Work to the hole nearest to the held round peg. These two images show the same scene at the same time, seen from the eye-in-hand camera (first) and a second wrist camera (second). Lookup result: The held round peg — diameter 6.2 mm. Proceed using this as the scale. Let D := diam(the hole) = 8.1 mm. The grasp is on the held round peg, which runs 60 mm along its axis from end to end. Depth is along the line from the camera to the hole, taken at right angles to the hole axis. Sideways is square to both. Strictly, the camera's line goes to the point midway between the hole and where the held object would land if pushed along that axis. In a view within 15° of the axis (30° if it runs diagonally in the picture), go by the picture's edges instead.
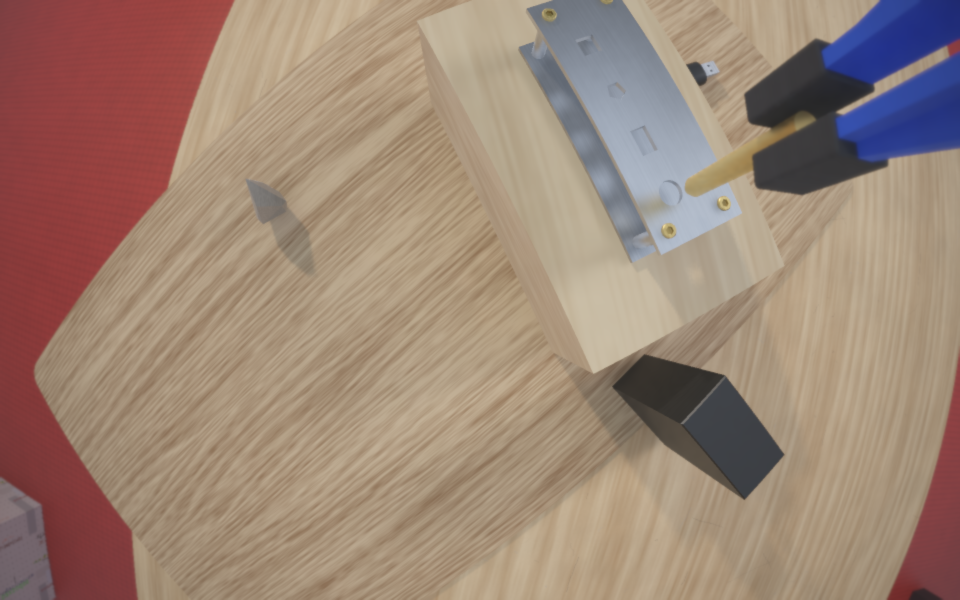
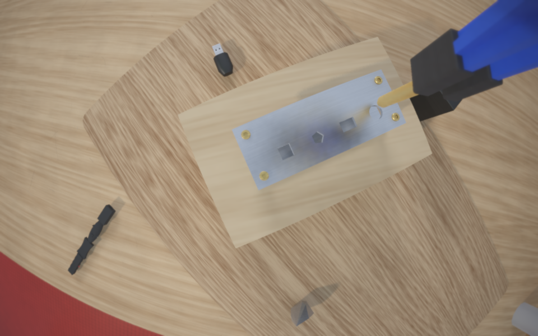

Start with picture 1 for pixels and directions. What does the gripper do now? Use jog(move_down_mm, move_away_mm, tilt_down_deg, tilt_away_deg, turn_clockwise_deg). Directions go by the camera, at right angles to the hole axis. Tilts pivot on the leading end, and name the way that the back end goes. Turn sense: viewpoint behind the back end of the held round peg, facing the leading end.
jog(-1.8, -3.4, 0, 3, 0)
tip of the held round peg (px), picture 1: [689, 189]
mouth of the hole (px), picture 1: [670, 192]
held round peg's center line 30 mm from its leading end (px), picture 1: [736, 164]
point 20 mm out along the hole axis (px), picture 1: [699, 176]
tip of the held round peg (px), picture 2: [379, 103]
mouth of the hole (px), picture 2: [376, 112]
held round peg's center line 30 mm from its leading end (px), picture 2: [409, 90]
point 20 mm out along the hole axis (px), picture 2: [392, 103]
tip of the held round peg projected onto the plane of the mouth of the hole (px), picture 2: [375, 105]
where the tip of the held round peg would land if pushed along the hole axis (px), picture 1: [681, 193]
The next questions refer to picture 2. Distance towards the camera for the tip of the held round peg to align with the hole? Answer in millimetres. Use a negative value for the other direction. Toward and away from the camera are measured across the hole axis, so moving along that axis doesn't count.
2
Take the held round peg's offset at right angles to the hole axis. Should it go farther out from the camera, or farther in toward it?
Farther in toward the camera, 2 mm.
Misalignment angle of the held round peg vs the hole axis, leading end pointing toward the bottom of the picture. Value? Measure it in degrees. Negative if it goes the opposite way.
-3
